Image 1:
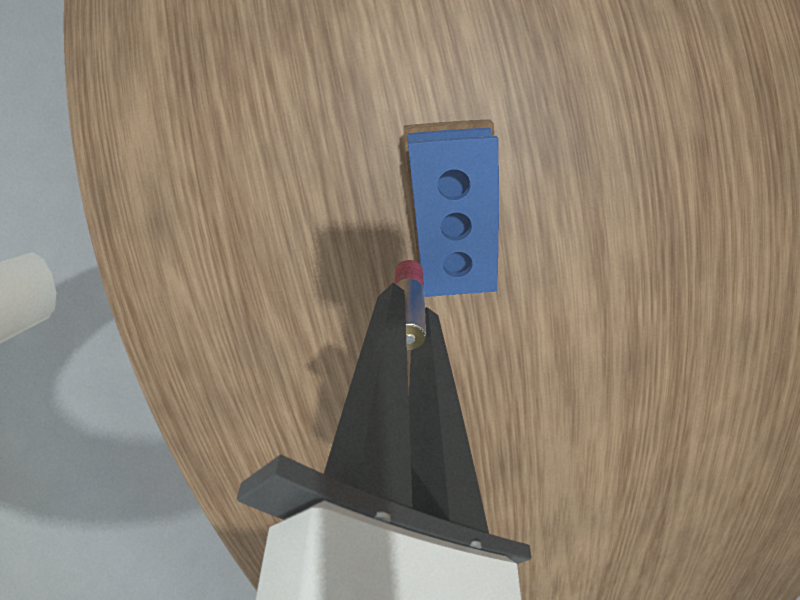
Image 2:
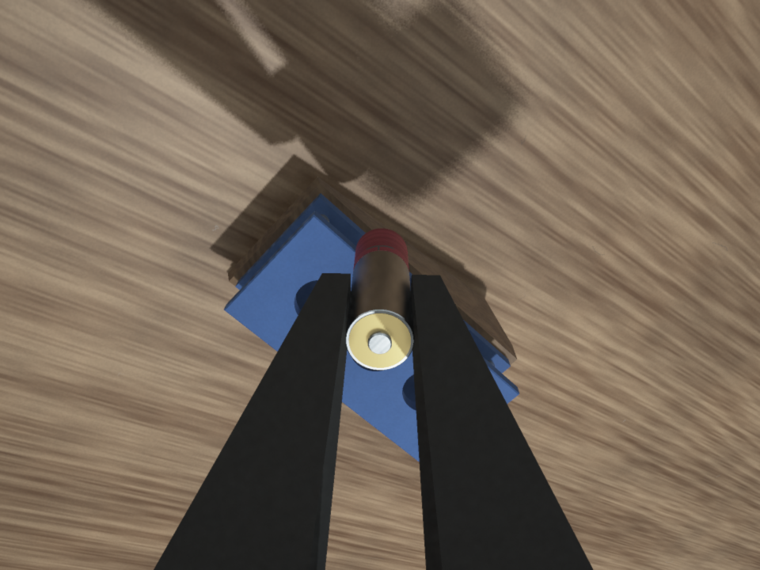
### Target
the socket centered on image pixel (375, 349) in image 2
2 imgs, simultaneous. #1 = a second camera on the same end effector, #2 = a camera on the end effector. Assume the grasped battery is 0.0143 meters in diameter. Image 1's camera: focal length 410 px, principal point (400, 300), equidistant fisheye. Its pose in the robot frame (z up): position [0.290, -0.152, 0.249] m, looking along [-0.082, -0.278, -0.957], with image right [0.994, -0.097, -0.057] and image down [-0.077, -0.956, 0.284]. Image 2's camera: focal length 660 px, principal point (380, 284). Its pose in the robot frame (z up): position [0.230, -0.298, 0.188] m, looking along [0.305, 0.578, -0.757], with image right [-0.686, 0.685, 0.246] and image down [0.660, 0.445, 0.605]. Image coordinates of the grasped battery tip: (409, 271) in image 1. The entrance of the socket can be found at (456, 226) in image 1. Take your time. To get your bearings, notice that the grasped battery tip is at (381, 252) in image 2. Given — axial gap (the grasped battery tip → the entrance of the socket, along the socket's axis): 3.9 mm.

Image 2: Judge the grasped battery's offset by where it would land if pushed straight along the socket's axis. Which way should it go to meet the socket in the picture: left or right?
Left

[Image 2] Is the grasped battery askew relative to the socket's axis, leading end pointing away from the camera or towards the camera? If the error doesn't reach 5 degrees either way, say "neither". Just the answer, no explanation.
neither

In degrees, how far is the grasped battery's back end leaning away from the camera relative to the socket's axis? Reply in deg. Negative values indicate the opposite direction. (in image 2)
0

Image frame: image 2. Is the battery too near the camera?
Yes

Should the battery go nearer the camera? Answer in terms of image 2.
No
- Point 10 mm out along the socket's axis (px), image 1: (458, 236)
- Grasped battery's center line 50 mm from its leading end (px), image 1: (408, 337)
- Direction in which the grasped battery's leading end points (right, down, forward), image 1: [0.02, -0.60, 0.80]
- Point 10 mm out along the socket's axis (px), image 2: (374, 366)
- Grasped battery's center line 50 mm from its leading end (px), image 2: (379, 341)
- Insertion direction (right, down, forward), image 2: [0.01, -0.41, 0.91]
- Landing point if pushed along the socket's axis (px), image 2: (381, 247)
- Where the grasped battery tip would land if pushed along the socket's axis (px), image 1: (409, 267)

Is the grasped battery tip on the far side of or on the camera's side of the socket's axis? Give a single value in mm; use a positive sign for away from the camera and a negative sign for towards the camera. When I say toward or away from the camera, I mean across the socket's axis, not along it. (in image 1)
+21.0
